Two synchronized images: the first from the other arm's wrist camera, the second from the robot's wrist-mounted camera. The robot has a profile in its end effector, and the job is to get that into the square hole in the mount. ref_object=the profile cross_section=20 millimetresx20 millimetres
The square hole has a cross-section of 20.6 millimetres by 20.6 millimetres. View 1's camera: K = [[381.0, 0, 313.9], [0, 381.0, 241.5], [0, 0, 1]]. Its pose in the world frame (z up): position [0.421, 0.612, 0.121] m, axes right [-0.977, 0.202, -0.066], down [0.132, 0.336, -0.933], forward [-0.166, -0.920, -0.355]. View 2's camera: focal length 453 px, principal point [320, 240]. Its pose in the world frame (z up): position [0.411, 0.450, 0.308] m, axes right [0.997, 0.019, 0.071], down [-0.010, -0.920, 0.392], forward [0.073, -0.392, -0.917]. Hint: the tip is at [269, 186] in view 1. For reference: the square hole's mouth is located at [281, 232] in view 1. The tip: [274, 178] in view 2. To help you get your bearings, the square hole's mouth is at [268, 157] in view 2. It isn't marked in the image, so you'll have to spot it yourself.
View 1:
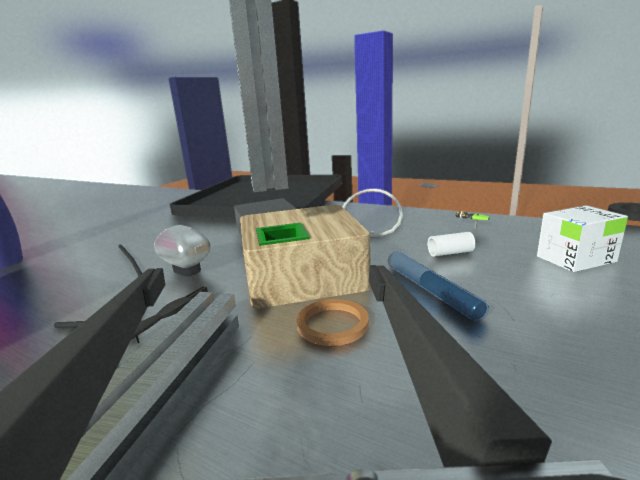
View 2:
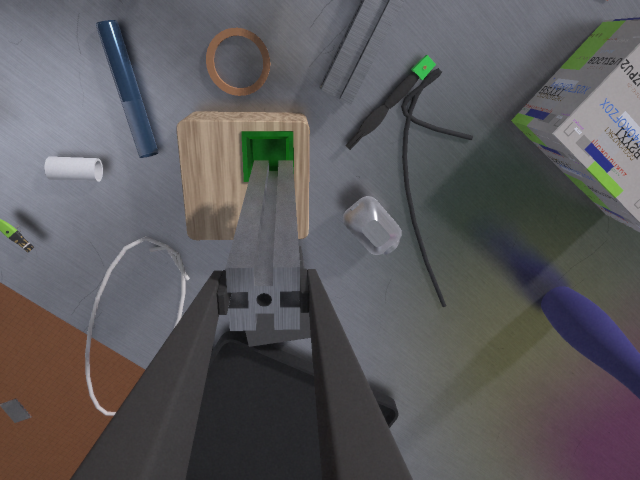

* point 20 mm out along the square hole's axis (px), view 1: [278, 200]
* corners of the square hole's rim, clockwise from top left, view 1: [263, 229], [295, 225], [300, 235], [266, 239]
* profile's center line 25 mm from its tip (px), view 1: [264, 144]
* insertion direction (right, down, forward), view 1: [0.07, 0.93, 0.35]
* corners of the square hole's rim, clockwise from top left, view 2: [249, 139], [285, 139], [286, 174], [251, 174]
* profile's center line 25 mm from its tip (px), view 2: [272, 192]
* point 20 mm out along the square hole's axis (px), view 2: [266, 165]
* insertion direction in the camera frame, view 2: [-0.07, -0.39, 0.92]
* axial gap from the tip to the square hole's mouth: 28 mm
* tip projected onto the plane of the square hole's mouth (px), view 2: [275, 166]
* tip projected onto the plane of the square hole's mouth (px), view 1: [274, 230]
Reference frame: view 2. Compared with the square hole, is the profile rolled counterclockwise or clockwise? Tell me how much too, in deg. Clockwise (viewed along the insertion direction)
0.0 deg
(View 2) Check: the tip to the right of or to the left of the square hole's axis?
right
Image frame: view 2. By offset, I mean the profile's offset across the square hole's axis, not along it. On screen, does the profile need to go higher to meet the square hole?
Yes
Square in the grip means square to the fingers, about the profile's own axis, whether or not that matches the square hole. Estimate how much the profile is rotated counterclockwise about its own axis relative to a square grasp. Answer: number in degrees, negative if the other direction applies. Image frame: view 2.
0.0
